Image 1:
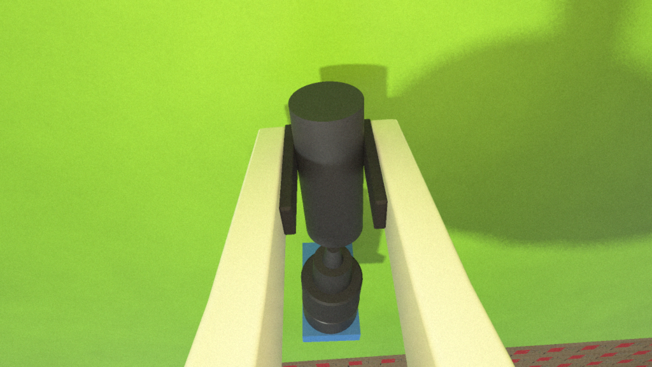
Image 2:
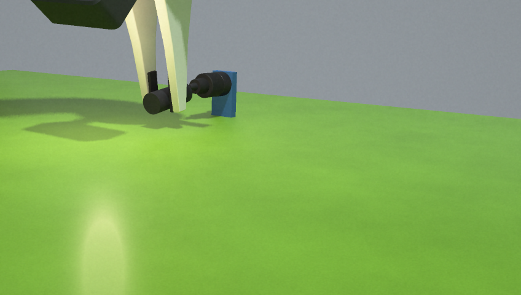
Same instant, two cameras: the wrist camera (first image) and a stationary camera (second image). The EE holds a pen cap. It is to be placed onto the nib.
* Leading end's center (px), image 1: (334, 225)
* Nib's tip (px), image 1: (333, 247)
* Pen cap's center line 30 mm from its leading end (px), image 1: (328, 136)
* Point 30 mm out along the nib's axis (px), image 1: (337, 176)
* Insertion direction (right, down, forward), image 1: [-0.01, 0.64, 0.77]
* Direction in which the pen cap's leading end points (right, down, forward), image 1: [0.06, 0.73, 0.68]
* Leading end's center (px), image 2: (184, 92)
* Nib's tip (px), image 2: (189, 87)
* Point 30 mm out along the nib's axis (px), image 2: (162, 90)
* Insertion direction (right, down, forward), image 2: [0.53, -0.15, 0.83]
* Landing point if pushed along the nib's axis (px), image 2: (188, 91)
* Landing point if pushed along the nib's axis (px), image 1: (334, 236)
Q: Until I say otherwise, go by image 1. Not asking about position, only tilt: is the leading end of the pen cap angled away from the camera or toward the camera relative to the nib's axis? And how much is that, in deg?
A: Toward, 7°
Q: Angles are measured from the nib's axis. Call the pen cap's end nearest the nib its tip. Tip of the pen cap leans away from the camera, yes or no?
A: No
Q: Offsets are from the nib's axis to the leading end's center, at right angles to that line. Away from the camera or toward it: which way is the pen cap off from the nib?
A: away
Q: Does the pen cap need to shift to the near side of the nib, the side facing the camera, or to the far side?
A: near
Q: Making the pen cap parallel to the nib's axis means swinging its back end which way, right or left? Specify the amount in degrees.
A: Right, 4°
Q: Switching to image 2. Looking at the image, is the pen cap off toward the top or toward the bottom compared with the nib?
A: It's off toward the bottom of the image.
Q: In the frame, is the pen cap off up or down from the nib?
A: down
